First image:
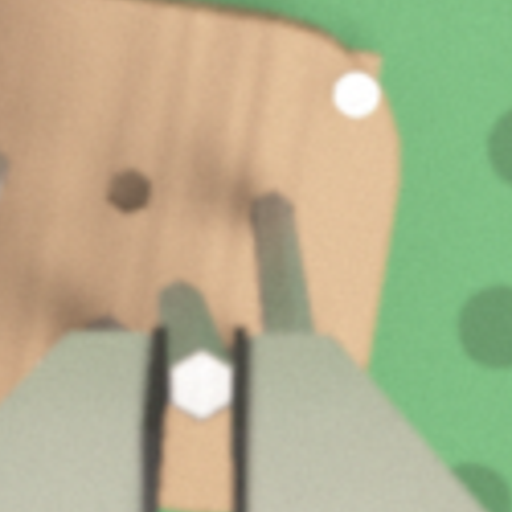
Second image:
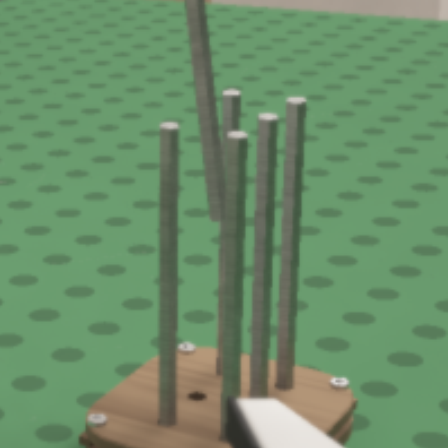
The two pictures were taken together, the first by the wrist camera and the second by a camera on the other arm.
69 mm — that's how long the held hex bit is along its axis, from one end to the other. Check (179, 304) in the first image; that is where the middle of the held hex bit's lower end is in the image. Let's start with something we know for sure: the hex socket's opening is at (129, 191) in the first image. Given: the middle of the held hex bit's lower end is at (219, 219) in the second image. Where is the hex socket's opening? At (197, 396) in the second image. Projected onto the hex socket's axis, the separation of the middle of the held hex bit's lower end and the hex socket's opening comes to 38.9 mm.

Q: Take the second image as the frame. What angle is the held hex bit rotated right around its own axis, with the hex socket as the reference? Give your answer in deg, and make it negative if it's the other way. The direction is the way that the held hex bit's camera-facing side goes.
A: +9
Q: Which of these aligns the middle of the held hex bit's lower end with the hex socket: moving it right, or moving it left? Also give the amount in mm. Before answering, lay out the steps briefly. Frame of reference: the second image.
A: Tip at (219, 219), hex socket at (197, 396)
Gap along the axis ≈ 38.9 mm
Pushed straight in, it lands at (215, 388)
Its miss has a component of 18.5 px right
Scale that way ≈ 4.65 px/mm
Offset = 18.5 / 4.65 = 4.0 mm
Answer: 4.0 mm left
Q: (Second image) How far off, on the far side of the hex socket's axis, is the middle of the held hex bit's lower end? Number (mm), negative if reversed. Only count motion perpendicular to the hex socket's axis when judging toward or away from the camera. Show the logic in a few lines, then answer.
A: Tip at (219, 219), hex socket at (197, 396)
Gap along the axis ≈ 38.9 mm
Pushed straight in, it lands at (215, 388)
Its miss has a component of 8.3 px farther from the camera
Scale that way ≈ 2.07 px/mm
Offset = 8.3 / 2.07 = 4.0 mm
Answer: +4.0
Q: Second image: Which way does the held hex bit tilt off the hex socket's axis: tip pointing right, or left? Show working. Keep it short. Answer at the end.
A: Tip at (219, 219)
30 mm back along its center line: (203, 76)
If it were straight, that would be at (222, 77)
The difference has a component of 19.1 px left
At about 5.06 px/mm, that's 19.1 / 5.06 = 3.8 mm
Its tail end leans asin(3.8 / 30) = 7° that way, so its tip points right
Answer: right
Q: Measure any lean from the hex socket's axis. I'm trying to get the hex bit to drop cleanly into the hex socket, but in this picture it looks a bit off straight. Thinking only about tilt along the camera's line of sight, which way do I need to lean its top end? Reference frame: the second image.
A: Toward the camera
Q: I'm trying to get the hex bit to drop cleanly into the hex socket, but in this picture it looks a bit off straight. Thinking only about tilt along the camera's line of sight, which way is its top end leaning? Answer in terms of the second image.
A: Away from the camera
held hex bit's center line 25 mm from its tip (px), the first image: (185, 327)
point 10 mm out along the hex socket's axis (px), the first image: (126, 209)
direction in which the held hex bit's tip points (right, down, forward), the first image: [-0.03, -0.01, 1.00]
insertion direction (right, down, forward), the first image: [-0.01, -0.15, 0.99]
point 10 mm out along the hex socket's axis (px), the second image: (197, 354)
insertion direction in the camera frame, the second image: [0.05, 0.92, 0.39]
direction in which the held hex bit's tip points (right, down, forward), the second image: [0.16, 0.94, 0.31]
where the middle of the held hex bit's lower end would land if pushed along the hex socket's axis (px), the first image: (182, 218)
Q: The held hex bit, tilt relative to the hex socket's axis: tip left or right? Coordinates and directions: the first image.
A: left
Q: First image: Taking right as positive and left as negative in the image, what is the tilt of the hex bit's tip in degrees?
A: -2°
